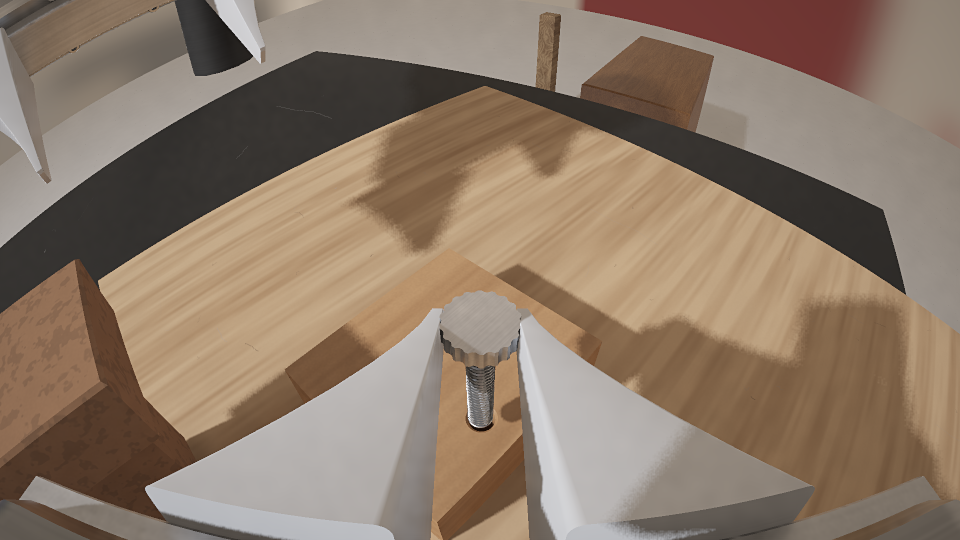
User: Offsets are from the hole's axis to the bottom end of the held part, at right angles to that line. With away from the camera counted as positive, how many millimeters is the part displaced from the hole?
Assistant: -3.4 mm
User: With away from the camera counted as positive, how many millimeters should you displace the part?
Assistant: 3.4 mm
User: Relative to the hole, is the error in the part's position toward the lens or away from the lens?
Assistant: Toward the lens
